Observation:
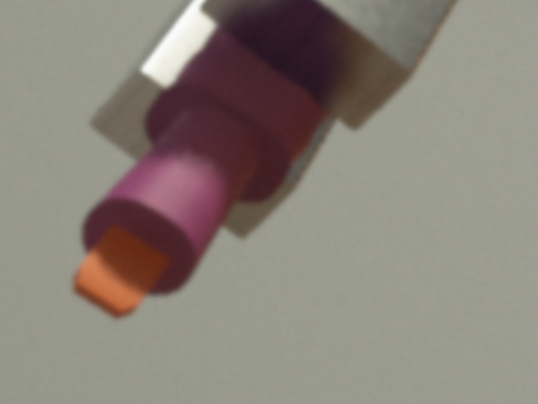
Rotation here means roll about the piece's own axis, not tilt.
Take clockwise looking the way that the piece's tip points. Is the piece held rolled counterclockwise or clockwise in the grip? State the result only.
clockwise
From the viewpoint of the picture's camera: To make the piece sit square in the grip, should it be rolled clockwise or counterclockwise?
clockwise
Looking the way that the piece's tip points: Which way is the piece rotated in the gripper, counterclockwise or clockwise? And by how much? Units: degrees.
clockwise, 7.8 degrees
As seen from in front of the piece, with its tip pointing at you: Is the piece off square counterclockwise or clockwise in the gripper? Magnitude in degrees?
counterclockwise, 7.8 degrees
